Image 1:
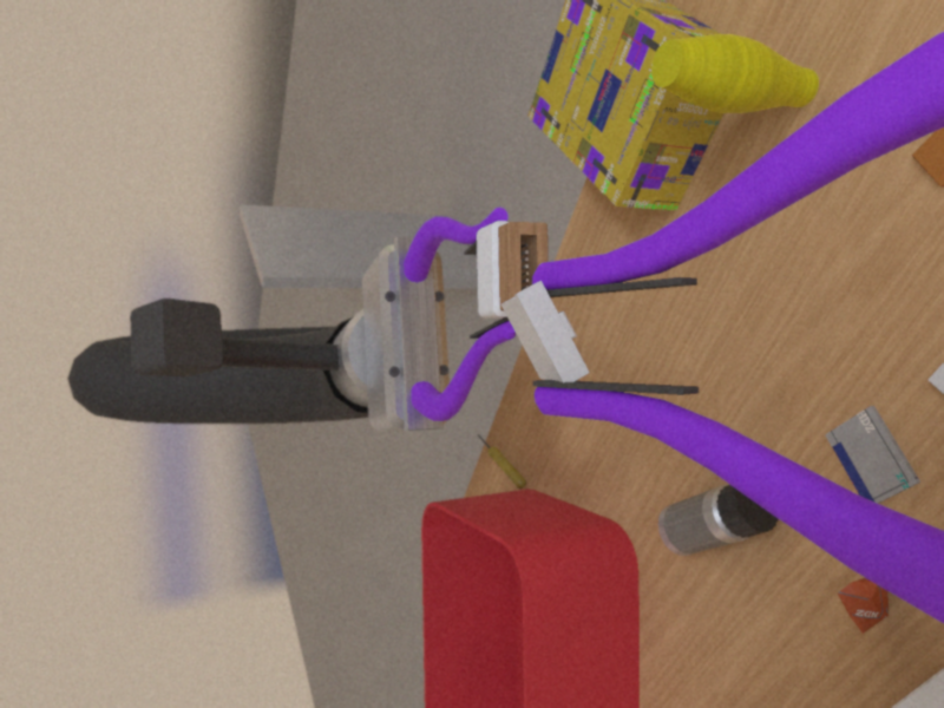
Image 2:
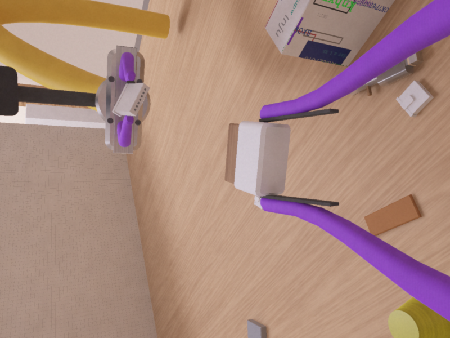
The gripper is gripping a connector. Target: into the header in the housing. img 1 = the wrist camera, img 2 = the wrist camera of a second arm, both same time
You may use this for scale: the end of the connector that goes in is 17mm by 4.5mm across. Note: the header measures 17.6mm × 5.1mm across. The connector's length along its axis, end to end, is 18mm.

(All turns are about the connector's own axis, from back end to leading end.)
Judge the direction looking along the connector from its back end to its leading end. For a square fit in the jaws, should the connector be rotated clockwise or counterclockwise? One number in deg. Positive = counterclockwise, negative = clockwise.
-27
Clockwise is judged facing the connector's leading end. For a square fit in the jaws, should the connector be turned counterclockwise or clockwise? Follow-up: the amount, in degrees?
counterclockwise, 27°
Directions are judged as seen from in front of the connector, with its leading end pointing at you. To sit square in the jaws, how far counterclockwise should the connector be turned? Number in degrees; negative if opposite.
+27
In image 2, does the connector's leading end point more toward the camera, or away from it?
toward
